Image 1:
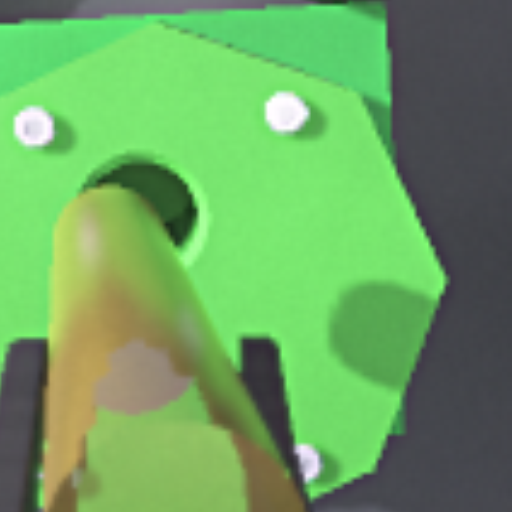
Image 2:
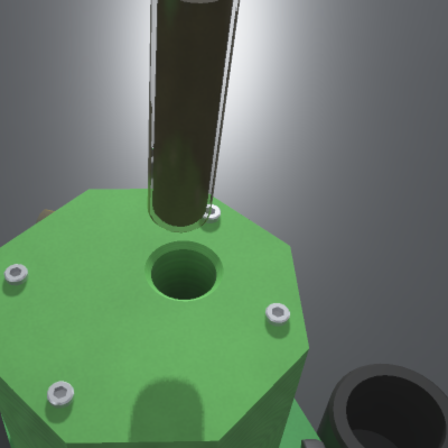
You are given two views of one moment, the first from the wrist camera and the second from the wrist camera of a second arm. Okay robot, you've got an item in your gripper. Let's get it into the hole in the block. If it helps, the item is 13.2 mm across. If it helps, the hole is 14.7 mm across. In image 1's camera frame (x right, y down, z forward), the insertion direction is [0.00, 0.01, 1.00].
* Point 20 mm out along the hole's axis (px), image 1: (135, 245)
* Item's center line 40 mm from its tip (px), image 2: (191, 44)
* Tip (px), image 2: (179, 210)
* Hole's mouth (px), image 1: (141, 218)
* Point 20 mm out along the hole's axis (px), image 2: (186, 204)
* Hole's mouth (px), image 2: (183, 269)
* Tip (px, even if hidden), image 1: (109, 240)
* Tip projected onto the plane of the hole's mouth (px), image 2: (178, 259)
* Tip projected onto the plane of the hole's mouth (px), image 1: (116, 220)

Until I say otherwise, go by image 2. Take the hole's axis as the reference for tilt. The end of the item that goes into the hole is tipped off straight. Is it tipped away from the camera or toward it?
away

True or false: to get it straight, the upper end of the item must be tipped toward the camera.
False

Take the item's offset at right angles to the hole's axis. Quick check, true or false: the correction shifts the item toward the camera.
True
